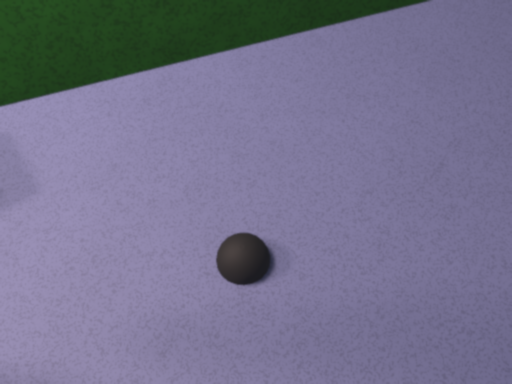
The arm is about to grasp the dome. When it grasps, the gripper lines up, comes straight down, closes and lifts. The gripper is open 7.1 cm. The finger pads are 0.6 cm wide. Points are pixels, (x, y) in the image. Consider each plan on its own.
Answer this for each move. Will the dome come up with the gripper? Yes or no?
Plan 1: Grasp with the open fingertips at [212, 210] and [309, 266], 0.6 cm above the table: No
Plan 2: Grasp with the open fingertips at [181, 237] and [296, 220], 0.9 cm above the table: No
